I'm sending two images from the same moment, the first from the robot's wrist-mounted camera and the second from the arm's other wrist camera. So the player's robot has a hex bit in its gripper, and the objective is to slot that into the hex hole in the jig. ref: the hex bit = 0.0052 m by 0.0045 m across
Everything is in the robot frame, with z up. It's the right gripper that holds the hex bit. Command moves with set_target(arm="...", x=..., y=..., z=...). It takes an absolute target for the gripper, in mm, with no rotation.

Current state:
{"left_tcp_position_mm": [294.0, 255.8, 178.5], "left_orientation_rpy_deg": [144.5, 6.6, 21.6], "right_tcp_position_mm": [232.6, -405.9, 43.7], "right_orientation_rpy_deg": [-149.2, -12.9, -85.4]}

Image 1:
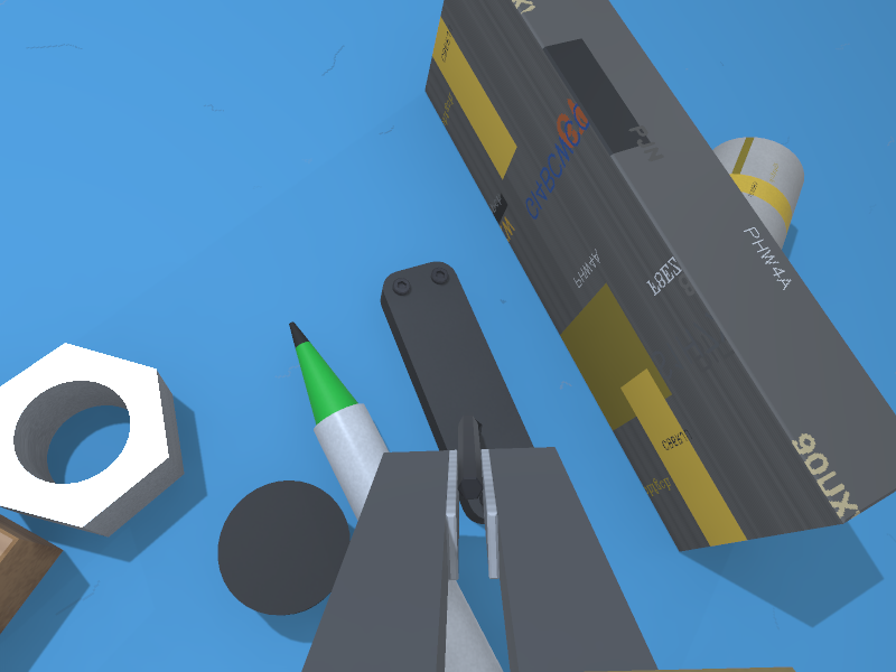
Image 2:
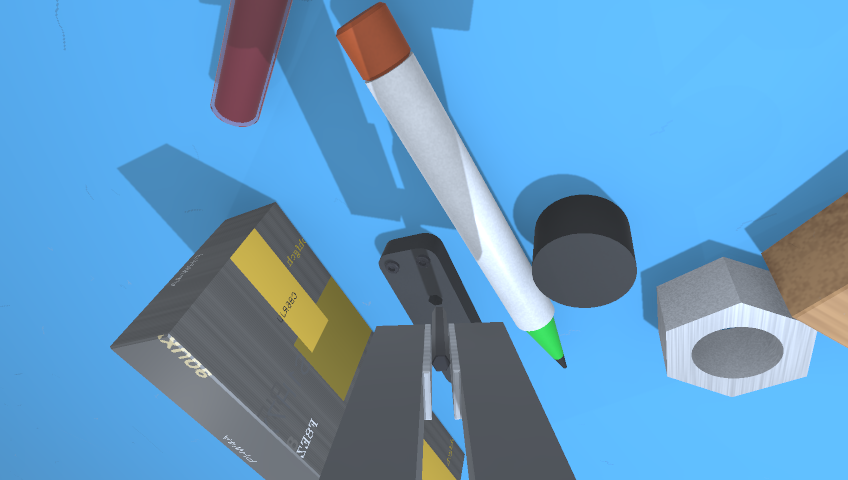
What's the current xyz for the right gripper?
[232.6, -405.9, 43.7]
